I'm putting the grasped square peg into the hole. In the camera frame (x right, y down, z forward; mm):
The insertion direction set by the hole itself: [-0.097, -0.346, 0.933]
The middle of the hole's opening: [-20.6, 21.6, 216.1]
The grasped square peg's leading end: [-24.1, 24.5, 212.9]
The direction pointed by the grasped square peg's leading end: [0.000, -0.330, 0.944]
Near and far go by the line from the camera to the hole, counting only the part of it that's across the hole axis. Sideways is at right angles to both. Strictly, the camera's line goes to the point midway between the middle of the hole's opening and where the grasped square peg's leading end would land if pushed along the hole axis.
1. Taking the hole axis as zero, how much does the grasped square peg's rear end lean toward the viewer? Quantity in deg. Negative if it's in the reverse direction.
1
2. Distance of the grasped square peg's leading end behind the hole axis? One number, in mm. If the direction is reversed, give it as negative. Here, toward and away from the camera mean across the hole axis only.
1.7
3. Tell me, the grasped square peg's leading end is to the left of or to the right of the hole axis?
left
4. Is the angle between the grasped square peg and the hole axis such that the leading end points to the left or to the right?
right
